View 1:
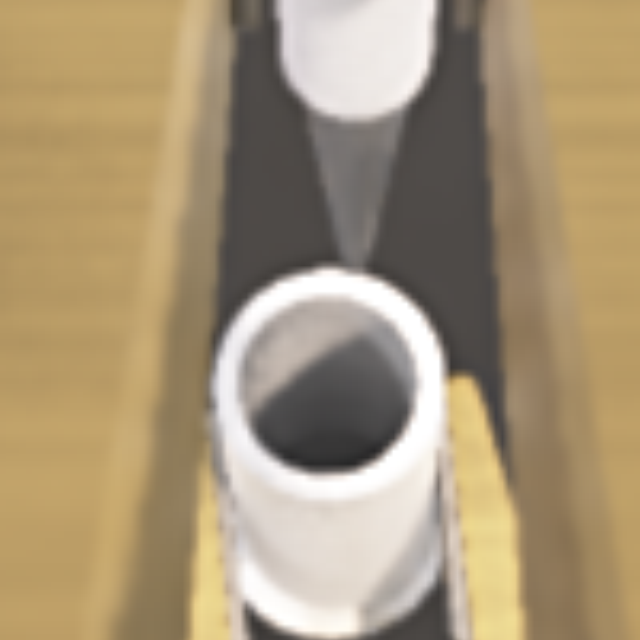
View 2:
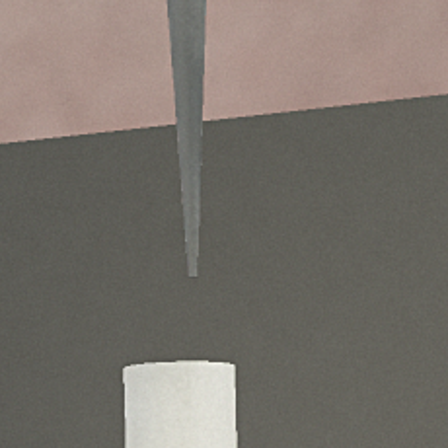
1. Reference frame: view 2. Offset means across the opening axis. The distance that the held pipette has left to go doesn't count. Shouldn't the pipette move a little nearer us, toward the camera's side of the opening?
Yes
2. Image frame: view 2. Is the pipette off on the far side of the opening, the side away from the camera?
Yes
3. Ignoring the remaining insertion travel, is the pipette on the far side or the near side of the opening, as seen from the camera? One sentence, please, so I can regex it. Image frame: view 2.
It is on the far side.
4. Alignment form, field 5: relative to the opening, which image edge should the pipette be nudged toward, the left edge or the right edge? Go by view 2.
Left edge
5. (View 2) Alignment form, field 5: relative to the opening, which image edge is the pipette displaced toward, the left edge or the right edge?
Right edge
